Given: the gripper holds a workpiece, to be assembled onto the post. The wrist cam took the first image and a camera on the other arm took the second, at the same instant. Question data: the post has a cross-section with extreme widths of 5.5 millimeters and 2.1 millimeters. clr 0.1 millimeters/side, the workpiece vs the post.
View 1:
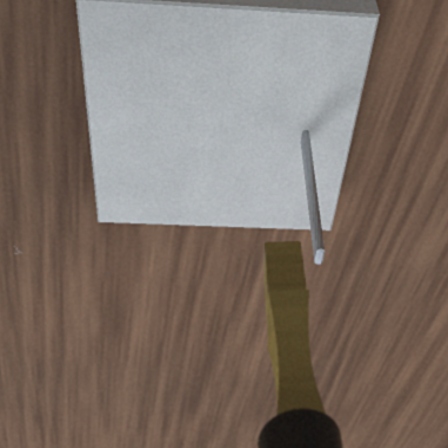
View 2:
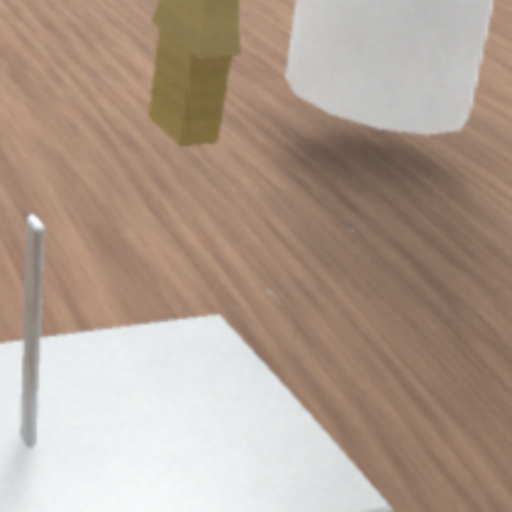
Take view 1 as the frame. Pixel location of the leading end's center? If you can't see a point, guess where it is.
[281, 261]
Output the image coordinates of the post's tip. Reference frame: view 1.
[319, 258]
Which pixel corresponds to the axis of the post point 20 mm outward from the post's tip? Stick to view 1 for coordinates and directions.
[328, 324]
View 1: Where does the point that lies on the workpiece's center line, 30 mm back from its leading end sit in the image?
[293, 384]
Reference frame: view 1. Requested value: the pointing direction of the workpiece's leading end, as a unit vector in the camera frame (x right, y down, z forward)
[-0.04, -0.65, 0.76]
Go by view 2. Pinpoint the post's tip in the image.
[35, 221]
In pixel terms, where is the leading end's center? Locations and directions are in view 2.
[182, 130]
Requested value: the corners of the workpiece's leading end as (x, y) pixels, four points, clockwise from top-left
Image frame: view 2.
[146, 117], [185, 114], [219, 143], [179, 148]
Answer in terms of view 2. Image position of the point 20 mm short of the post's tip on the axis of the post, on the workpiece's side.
[38, 114]
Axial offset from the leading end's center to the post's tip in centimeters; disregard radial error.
2.56 cm
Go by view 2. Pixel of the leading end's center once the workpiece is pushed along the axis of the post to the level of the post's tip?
[169, 279]
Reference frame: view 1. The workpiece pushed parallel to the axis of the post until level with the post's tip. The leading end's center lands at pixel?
[275, 172]
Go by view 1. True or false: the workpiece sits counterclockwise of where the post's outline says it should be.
True.
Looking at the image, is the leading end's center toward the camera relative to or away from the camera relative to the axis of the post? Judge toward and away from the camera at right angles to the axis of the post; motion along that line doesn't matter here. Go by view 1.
Toward
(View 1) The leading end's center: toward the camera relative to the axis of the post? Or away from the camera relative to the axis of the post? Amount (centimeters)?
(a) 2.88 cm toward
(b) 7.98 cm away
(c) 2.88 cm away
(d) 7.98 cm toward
a
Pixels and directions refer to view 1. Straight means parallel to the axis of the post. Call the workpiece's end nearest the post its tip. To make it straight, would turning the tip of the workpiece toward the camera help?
Yes
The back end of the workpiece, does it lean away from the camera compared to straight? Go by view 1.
No
